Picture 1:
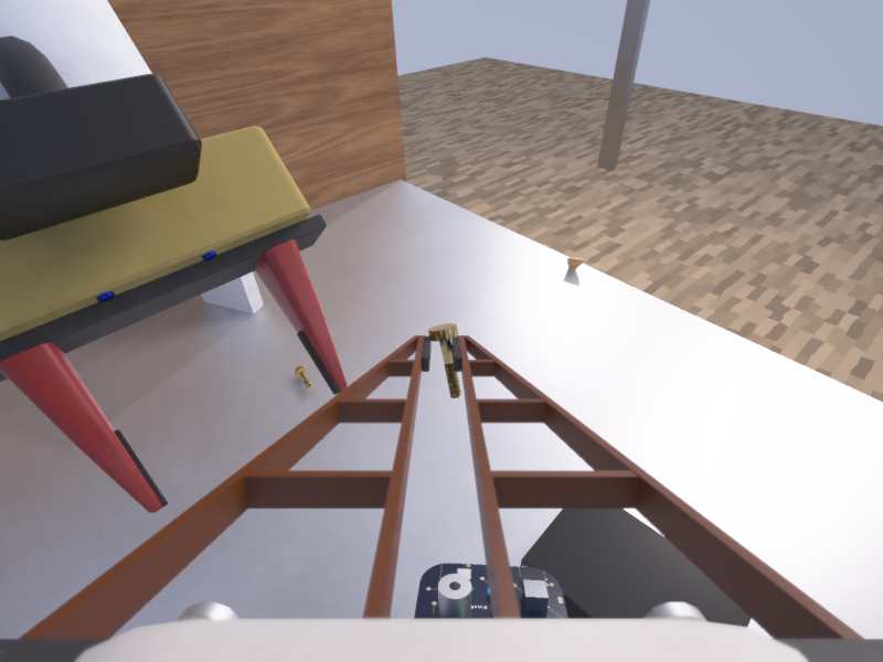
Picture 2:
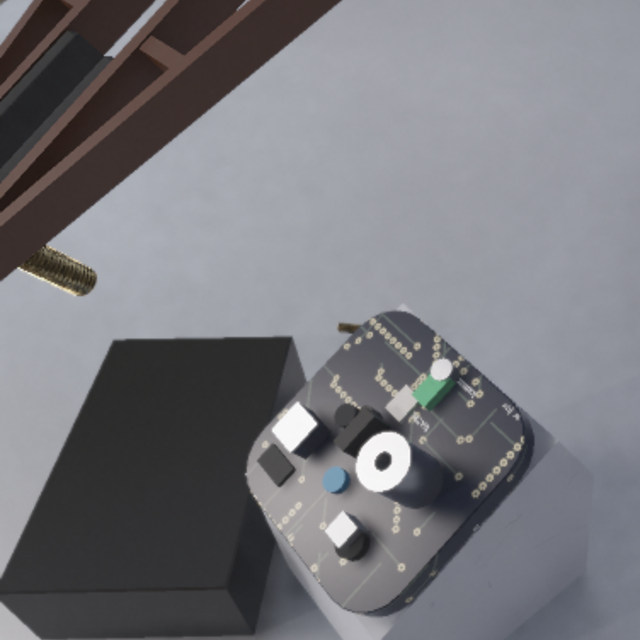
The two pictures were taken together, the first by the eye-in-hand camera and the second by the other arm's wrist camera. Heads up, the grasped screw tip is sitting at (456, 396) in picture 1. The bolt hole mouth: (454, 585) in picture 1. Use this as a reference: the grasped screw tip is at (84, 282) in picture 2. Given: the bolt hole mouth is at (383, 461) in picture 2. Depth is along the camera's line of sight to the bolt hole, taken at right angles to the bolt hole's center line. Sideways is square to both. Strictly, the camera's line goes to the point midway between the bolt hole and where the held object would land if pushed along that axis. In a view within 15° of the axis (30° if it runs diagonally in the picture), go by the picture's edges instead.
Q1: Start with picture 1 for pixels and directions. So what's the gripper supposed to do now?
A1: Swing the grasped screw's back end 11° right, pivoting on its tip. Shift the grasped screw 1.1 mm farther from the camera. Then guide it straight in.
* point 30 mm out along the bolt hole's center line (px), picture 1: (455, 516)
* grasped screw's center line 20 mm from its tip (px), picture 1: (444, 340)
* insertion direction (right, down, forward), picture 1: [0.00, 0.97, 0.23]
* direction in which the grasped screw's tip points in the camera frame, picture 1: [0.19, 0.96, 0.20]
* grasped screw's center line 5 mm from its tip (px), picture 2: (54, 267)
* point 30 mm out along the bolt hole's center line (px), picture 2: (298, 413)
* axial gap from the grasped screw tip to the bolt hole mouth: 77.1 mm
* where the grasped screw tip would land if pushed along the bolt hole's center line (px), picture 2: (386, 457)
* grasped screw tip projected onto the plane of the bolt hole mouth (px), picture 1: (454, 588)
